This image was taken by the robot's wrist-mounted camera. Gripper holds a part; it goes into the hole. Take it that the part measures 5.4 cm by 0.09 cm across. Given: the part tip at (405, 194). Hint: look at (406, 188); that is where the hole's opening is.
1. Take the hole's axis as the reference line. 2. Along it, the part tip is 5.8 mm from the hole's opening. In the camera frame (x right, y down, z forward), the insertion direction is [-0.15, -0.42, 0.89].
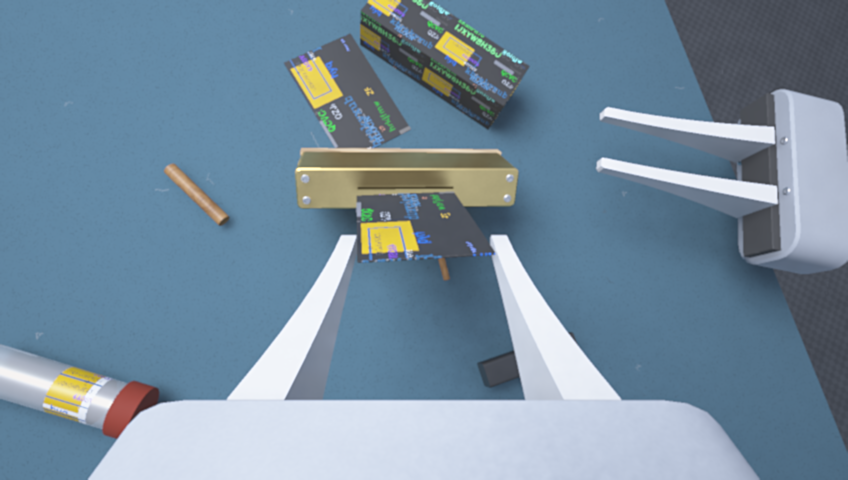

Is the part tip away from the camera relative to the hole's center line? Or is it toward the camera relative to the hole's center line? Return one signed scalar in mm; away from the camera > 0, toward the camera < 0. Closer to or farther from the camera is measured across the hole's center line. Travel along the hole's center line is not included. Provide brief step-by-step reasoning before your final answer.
Tip at (405, 194), hole at (406, 188)
Gap along the axis ≈ 5.8 mm
Pushed straight in, it lands at (404, 190)
Its miss has a component of 2.0 px away from the camera
Scale that way ≈ 1.68 px/mm
Offset = 2.0 / 1.68 = 1.2 mm
Final answer: 1.2
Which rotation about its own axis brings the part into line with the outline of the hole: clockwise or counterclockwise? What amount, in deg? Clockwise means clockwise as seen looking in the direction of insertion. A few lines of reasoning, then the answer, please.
Across its tip, its midline runs from (359, 196) to (451, 192)
Matched to the hole, that would run from (359, 194) to (451, 193)
So it's rolled about 2° counterclockwise
Final answer: 2° clockwise
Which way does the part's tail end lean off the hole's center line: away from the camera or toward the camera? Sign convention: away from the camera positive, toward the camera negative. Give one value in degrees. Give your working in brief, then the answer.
Tip at (405, 194)
50 mm back along its center line: (416, 225)
If it were straight, that would be at (418, 230)
The difference has a component of 5.0 px toward the camera
At about 1.99 px/mm, that's 5.0 / 1.99 = 2.5 mm
Its tail end leans asin(2.5 / 50) = 3° that way, so its tip points away from the camera
Final answer: -3
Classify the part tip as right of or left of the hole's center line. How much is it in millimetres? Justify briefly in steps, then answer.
Tip at (405, 194), hole at (406, 188)
Gap along the axis ≈ 5.8 mm
Pushed straight in, it lands at (404, 190)
Its miss has a component of 2.4 px left
Scale that way ≈ 1.77 px/mm
Offset = 2.4 / 1.77 = 1.4 mm
Final answer: 1.4 mm left
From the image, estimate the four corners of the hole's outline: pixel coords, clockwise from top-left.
(359, 187), (451, 186), (451, 188), (359, 189)
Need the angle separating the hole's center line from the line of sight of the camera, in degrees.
20
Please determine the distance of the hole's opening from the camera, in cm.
26.5 cm
